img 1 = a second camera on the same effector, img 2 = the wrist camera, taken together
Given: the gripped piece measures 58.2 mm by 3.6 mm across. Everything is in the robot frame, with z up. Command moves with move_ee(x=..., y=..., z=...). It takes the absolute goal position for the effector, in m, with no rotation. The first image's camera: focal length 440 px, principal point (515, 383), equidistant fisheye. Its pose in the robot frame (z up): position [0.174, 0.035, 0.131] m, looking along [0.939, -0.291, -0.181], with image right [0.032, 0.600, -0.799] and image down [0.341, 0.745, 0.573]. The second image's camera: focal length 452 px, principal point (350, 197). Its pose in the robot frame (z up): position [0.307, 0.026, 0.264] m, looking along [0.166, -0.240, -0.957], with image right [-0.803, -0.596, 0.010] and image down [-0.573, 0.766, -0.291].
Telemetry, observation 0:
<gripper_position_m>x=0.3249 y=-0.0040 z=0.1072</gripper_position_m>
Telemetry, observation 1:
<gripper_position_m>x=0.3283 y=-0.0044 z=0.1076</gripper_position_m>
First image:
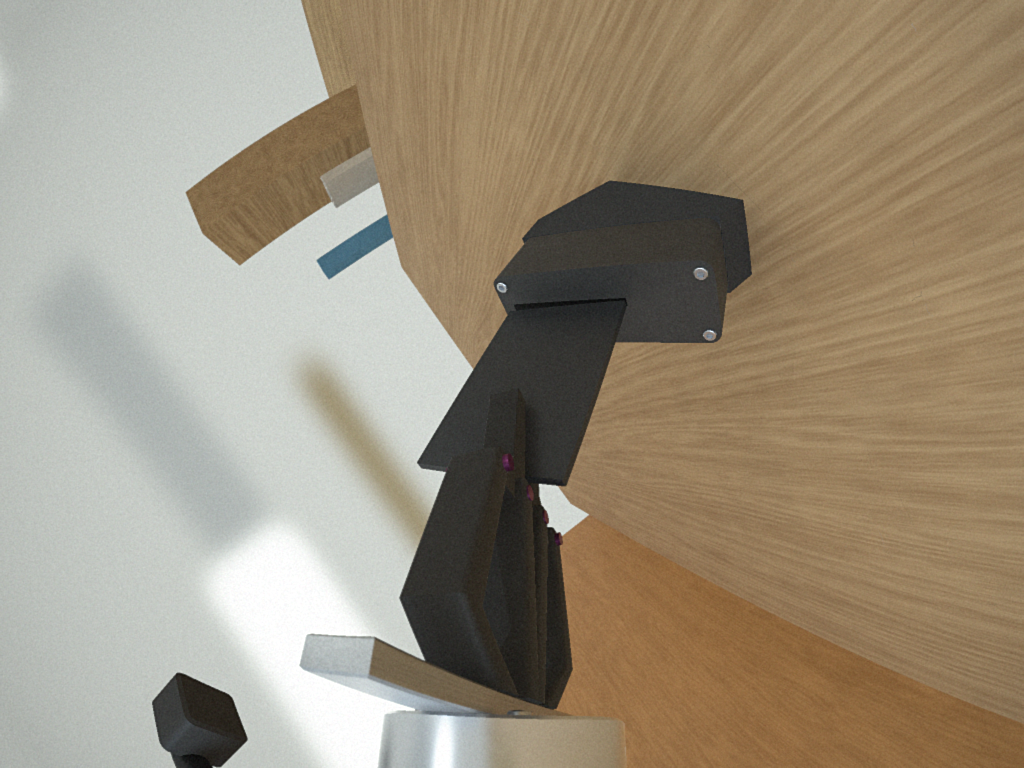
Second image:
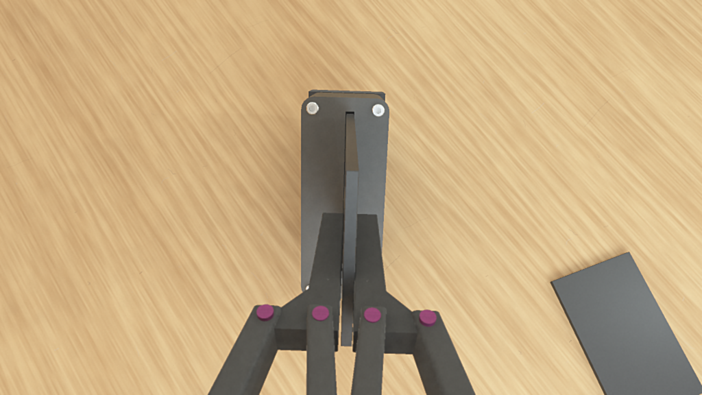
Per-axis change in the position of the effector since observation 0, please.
x=0.0034 y=-0.0004 z=0.0004

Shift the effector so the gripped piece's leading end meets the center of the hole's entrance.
move_ee(x=0.3295, y=-0.0060, z=0.1050)
